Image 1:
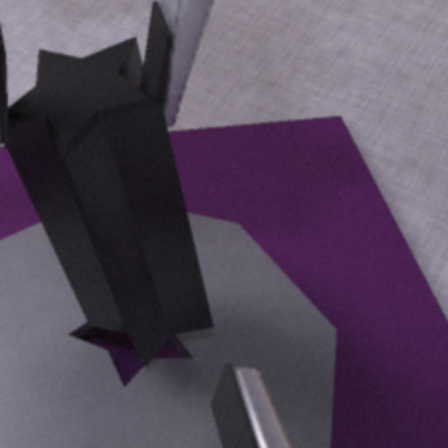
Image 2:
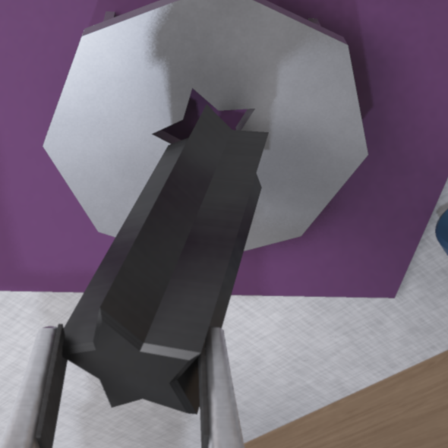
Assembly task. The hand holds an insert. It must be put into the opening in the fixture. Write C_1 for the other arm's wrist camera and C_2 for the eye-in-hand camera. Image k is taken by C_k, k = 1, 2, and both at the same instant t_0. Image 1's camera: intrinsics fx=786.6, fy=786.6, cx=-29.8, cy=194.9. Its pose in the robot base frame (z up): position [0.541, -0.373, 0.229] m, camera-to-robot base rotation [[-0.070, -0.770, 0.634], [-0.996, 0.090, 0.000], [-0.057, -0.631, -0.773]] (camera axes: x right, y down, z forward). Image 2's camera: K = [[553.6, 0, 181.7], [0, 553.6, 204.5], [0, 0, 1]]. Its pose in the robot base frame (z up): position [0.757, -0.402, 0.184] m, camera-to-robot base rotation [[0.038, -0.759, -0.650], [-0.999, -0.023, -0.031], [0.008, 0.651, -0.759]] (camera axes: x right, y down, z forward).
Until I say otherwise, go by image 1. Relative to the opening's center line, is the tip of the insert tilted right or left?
Right

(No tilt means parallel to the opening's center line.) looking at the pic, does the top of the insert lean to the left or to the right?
left

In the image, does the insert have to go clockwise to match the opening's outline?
Yes.

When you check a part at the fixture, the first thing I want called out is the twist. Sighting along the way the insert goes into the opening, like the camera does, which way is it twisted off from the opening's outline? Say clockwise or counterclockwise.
counterclockwise

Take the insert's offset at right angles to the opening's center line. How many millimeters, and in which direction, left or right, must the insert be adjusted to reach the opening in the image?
4 mm, left

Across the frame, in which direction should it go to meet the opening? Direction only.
left

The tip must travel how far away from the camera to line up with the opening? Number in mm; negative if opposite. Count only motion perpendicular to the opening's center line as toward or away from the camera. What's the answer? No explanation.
-2

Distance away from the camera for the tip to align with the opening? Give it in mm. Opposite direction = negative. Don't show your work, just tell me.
-2

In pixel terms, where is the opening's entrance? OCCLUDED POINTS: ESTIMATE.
(132, 328)

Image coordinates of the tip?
(151, 311)

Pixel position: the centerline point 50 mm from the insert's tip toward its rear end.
(115, 203)

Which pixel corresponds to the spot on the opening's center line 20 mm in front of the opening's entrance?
(139, 291)

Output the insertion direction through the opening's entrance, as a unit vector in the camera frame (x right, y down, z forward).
[0.06, 0.63, 0.77]

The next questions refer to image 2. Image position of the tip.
(221, 151)

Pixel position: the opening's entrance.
(206, 135)

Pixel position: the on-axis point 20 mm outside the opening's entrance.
(209, 171)

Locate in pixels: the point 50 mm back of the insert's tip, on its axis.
(180, 251)

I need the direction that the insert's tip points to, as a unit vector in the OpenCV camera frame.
[0.27, -0.59, 0.76]

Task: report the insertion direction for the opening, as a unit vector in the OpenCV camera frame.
[-0.01, -0.65, 0.76]

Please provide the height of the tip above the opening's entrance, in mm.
9 mm

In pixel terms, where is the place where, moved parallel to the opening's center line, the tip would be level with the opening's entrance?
(220, 136)

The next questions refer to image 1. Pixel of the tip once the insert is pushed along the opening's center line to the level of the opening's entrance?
(148, 327)
